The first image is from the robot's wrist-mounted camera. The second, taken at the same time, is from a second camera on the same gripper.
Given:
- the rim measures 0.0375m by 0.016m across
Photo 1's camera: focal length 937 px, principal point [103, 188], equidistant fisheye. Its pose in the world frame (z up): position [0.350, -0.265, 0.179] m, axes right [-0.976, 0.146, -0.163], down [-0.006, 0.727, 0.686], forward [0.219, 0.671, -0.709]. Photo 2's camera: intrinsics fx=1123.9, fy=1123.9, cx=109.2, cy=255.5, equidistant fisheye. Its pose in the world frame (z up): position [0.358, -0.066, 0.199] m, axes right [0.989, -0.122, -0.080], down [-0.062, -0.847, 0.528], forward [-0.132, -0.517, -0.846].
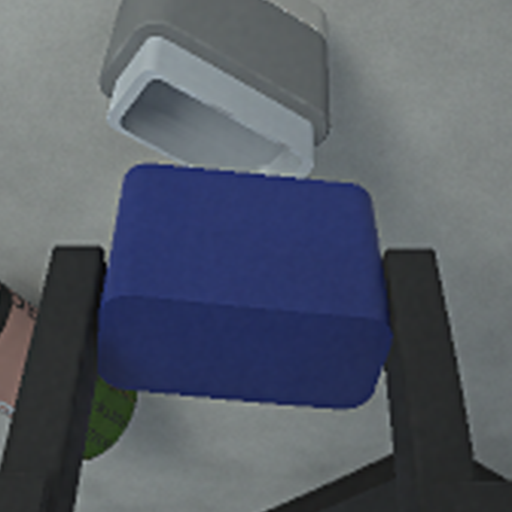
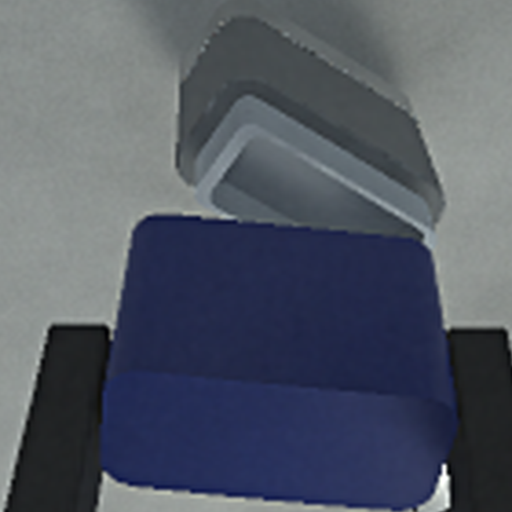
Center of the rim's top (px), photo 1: [211, 142]
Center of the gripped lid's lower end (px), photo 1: [244, 220]
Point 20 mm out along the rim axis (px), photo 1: [201, 220]
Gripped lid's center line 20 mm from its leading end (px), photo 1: [243, 303]
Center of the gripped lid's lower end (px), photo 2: [278, 282]
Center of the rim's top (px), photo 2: [318, 218]
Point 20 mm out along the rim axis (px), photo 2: [330, 289]
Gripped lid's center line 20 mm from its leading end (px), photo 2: [277, 382]
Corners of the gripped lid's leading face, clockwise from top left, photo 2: [132, 208], [439, 239], [410, 349], [126, 322]
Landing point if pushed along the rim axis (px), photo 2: [272, 215]
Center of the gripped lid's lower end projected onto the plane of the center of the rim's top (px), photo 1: [249, 146]
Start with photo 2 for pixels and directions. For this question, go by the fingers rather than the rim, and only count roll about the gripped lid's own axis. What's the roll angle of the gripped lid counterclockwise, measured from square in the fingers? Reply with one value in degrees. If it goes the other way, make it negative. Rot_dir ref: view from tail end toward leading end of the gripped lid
-7
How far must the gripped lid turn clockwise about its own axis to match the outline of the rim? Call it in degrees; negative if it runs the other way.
28
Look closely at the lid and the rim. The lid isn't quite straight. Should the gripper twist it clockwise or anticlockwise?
clockwise
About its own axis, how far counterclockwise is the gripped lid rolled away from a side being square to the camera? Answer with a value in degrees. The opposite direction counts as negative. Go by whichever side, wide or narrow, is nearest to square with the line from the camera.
-7
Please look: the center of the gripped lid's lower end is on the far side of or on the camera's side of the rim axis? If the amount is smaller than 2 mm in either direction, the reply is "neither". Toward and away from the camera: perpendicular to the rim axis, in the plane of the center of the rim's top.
neither
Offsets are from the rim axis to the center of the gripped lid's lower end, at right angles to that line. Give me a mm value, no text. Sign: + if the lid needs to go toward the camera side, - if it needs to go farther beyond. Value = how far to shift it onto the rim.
-2
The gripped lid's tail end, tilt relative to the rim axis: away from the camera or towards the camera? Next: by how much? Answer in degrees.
5 degrees away
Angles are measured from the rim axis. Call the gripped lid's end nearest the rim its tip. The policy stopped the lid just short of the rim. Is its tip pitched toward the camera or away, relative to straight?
Its tip is pitched toward the camera.
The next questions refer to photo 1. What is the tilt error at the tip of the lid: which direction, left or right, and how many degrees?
Left, 2°
